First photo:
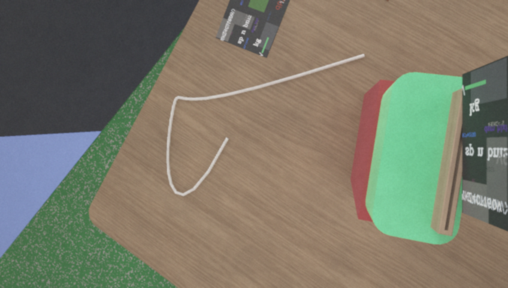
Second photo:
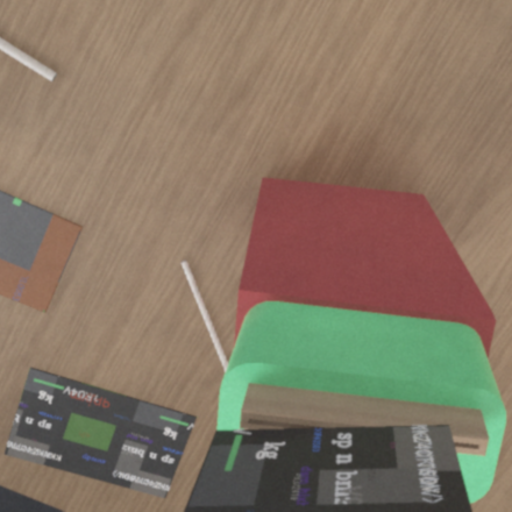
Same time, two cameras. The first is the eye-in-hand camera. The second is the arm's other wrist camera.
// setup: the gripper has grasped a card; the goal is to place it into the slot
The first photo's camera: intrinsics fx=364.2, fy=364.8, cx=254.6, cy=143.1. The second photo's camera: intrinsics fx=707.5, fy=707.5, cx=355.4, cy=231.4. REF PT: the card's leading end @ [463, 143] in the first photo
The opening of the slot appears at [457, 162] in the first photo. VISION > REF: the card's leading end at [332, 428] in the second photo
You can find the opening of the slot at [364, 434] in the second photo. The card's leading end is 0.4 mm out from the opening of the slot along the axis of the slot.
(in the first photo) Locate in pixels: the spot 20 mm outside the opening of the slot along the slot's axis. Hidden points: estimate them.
[476, 164]
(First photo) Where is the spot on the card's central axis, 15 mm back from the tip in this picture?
[482, 143]
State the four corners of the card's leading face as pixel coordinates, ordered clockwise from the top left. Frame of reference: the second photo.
[222, 429], [443, 424], [443, 428], [222, 433]
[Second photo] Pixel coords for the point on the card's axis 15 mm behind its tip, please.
[330, 463]
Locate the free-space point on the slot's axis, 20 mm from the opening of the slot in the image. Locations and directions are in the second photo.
[365, 491]
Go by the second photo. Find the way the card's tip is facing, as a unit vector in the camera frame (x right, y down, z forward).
[0.00, -0.21, 0.98]
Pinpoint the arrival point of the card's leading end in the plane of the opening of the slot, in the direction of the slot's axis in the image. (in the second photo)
[332, 427]
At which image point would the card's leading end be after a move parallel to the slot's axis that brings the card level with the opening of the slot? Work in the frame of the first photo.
[462, 143]
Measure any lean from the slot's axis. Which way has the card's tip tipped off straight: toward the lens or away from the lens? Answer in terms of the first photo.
Toward the lens, by 6°.
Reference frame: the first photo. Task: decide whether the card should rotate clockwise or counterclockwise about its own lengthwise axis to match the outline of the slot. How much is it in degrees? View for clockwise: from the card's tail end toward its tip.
9° clockwise
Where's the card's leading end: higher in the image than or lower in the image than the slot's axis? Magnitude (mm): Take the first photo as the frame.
7.5 mm higher
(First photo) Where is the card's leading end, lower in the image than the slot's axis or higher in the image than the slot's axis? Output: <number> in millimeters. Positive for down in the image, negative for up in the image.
-7.5
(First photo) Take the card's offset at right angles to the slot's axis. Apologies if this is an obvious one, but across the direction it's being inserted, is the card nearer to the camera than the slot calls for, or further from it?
further
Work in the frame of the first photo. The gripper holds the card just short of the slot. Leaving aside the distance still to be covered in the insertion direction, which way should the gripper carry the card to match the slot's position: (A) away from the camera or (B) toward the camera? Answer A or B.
B
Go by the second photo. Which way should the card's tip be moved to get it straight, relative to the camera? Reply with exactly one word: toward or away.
toward
